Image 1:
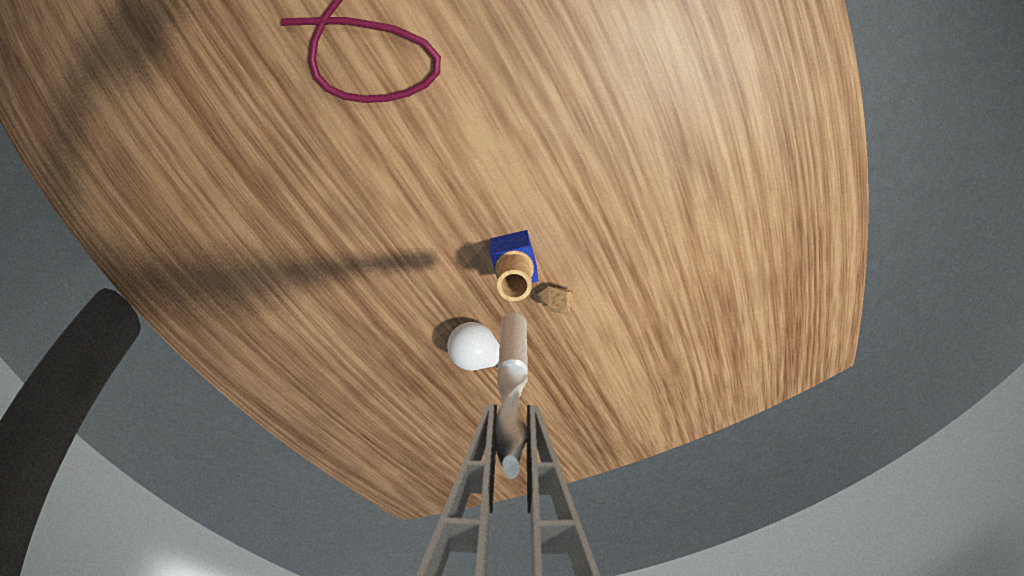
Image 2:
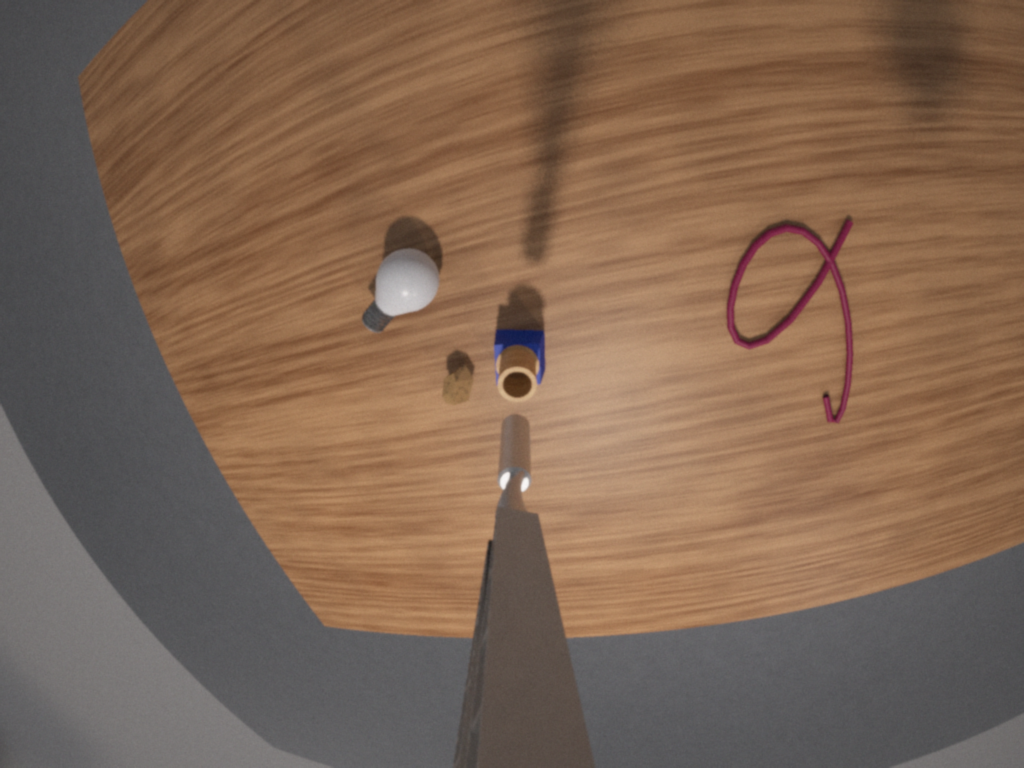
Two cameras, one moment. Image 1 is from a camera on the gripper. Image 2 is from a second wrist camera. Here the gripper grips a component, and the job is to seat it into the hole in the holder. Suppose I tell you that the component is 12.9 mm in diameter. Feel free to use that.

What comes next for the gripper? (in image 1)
It's lined up and straight, so slide it straight in.
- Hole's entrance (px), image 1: (514,285)
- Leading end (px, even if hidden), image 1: (513,322)
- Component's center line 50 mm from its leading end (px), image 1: (512,384)
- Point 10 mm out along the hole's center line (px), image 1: (514,293)
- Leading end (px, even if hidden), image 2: (515,425)
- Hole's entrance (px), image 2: (517,384)
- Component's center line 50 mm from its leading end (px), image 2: (514,495)
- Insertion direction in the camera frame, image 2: [0.02, -0.44, 0.90]
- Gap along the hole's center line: 41 mm
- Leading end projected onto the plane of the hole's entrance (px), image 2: (516,384)
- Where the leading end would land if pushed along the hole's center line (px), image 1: (514,286)
